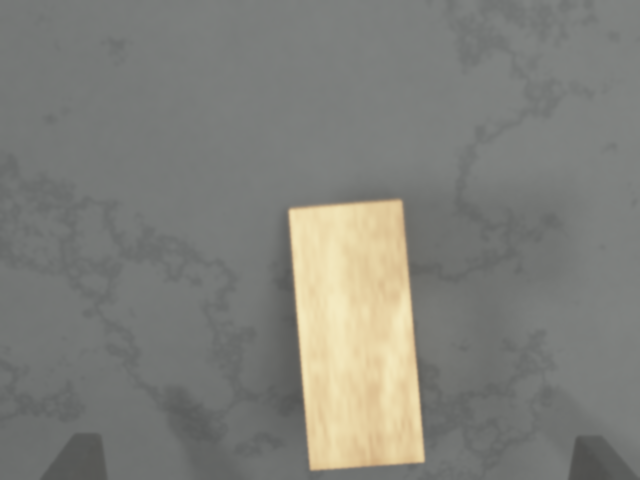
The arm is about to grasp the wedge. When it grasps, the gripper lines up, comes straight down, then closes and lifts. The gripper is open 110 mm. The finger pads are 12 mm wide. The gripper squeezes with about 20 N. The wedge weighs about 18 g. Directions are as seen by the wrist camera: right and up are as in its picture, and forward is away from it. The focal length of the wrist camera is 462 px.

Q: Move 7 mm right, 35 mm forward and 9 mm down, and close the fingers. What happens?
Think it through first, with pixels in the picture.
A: Open fingertips: (182, 433) and (533, 435)
Their height above the table: 7 mm
Way in: clear.
The fingers overlap it by 17 mm from their tips.
Width at the pads: 30 mm
Once gripped, the pads press on it head-on.
Weight: about 18 g
Center of mass: (356, 354), 25 mm horizontally from the middle of where it's gripped
The pads can hold that.
Answer: It's held firmly, and lifts cleanly.
